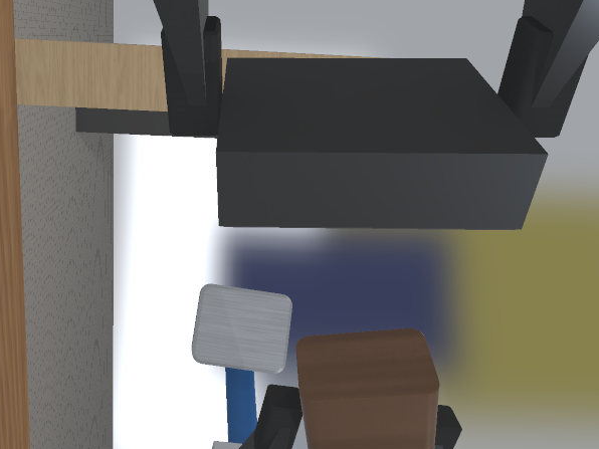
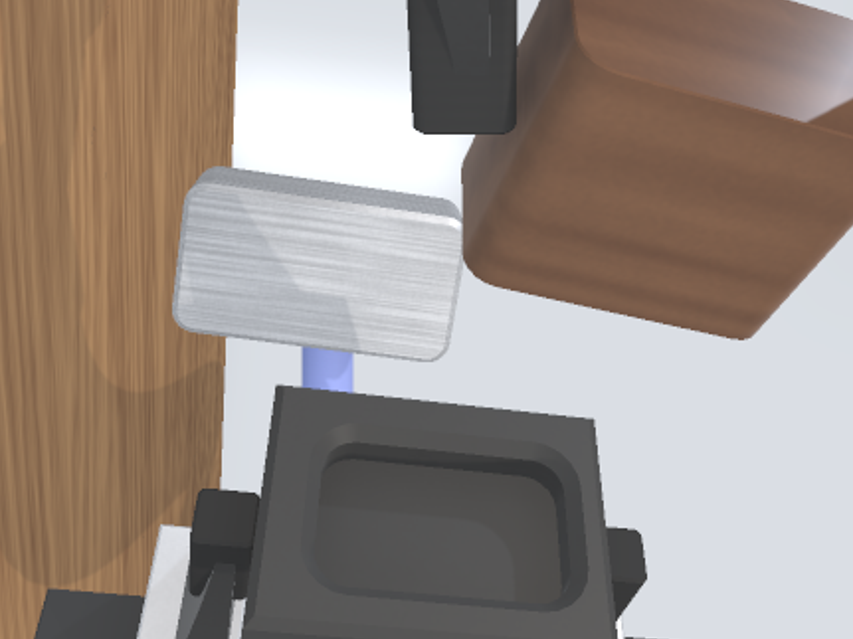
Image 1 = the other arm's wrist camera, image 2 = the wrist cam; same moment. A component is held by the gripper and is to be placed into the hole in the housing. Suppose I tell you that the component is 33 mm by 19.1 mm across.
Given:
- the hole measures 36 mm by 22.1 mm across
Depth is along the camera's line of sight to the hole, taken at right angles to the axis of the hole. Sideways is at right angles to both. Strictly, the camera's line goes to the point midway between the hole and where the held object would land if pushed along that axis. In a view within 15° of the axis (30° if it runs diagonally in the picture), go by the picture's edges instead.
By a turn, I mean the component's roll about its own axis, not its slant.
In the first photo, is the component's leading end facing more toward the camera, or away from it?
toward
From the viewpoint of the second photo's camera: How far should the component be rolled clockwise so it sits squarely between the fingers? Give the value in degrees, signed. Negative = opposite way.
2
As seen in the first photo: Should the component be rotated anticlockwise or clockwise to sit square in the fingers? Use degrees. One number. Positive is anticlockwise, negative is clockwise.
2
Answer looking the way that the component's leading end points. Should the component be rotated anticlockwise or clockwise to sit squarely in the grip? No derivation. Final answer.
clockwise
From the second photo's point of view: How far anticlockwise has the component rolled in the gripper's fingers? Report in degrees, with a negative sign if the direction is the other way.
2
